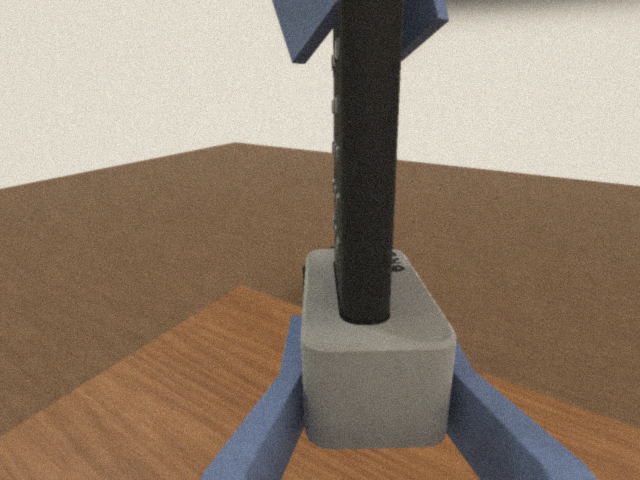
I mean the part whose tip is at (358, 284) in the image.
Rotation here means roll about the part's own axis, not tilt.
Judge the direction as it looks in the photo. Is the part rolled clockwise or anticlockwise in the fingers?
Clockwise

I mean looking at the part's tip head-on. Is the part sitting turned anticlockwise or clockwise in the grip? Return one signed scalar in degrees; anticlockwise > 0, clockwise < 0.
+32
